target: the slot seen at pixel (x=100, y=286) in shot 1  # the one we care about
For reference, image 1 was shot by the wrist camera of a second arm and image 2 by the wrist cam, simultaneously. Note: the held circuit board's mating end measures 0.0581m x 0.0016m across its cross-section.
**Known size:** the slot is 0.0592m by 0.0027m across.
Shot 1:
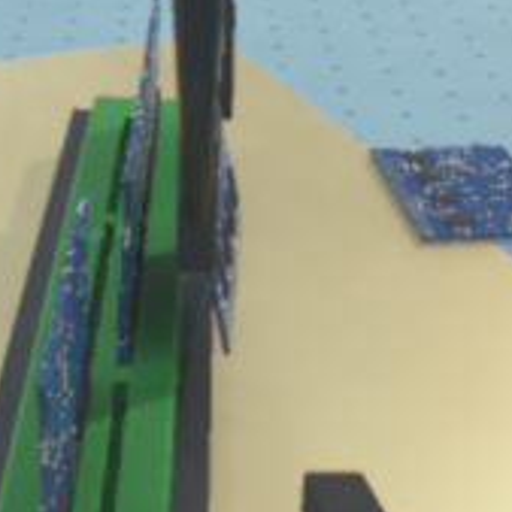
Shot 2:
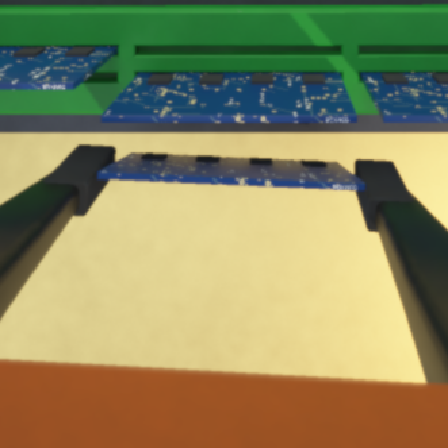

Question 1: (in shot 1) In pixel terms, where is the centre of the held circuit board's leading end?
(234, 284)
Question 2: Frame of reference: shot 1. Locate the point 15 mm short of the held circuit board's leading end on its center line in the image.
(222, 226)
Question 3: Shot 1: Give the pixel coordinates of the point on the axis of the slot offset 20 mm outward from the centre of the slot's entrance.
(100, 210)
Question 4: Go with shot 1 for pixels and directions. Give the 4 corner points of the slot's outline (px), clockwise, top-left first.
(105, 222), (116, 223), (93, 363), (80, 362)
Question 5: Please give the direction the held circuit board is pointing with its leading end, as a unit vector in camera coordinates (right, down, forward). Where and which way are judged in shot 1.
[0.21, 0.90, 0.37]
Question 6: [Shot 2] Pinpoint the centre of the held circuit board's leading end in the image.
(234, 159)
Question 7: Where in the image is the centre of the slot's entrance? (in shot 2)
(238, 50)
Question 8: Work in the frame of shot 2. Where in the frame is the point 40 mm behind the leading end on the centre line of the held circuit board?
(232, 176)
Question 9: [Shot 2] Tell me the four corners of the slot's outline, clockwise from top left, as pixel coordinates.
(135, 46), (342, 46), (342, 55), (135, 55)
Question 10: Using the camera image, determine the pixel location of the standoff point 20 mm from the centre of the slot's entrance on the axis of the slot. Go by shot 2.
(234, 65)
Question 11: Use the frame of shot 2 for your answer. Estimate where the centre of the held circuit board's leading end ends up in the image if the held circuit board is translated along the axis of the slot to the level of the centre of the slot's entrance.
(235, 155)
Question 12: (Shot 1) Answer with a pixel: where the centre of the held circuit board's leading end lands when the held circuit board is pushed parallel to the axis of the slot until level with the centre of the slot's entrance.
(233, 296)
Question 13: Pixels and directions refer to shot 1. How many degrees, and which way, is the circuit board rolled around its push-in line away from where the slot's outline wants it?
3° clockwise.
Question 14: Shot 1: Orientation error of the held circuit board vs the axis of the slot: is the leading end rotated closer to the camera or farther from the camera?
closer
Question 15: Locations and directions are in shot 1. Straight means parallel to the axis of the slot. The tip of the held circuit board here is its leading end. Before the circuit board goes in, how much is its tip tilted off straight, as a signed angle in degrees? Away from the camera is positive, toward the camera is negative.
-3°
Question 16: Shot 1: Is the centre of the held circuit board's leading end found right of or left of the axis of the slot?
right
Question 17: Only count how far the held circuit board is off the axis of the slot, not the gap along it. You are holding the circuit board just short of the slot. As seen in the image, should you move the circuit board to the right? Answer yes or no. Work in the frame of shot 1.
No
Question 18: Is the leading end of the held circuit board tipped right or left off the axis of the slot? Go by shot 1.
right
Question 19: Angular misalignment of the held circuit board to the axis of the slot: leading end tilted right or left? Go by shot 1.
right
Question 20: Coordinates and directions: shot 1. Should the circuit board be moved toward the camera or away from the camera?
away from the camera
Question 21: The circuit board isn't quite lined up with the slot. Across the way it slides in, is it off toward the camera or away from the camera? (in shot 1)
toward
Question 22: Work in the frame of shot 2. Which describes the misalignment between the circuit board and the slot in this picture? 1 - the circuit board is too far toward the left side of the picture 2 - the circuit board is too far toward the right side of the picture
1
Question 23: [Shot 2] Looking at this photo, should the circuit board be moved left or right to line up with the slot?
It should be moved right.
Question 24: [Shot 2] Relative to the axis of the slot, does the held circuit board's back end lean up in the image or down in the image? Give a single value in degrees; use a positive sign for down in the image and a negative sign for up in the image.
-14
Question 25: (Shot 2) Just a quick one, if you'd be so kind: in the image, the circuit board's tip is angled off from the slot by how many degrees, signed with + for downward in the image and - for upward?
+14°
